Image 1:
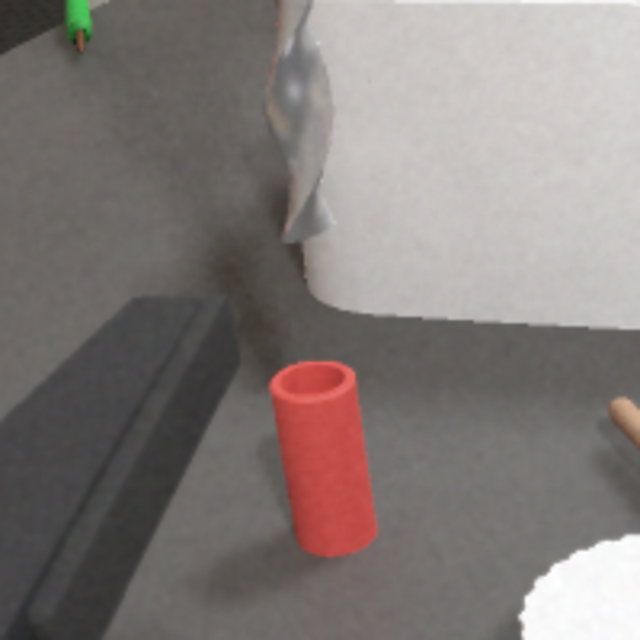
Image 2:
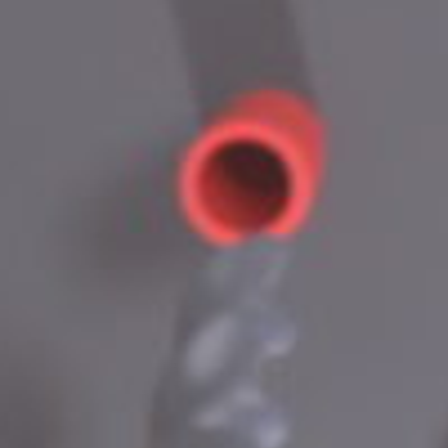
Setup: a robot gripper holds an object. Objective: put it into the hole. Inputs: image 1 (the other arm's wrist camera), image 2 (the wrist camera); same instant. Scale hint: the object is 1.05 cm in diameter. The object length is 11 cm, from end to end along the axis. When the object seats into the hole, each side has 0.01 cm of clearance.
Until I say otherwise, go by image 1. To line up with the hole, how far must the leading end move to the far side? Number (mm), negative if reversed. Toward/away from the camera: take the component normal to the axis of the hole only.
4
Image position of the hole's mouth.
[312, 379]
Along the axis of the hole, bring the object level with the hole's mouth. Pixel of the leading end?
[328, 389]
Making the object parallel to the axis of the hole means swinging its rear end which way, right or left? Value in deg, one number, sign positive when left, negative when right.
2.2
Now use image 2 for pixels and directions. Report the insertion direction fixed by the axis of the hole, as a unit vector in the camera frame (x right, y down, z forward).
[0.01, -0.19, 0.98]
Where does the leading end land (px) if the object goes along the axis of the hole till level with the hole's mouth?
[269, 223]
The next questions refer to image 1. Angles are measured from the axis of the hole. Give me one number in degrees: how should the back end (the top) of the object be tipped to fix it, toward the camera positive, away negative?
-2.7°
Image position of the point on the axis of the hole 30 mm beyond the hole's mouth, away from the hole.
[288, 206]
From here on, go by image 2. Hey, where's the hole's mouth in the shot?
[244, 185]
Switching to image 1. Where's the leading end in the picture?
[307, 230]
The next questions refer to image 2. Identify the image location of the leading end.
[247, 274]
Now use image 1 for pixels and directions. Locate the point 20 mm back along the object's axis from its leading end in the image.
[298, 107]
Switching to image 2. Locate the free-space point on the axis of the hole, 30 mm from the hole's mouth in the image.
[215, 236]
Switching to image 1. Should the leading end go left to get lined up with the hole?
yes
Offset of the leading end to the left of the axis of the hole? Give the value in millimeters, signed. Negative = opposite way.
-2
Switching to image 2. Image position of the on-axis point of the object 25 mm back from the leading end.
[233, 346]
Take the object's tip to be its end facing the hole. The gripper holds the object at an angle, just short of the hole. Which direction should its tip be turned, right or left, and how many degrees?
Right, 2.3 degrees
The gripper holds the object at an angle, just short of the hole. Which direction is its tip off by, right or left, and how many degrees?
Left, 2.3 degrees
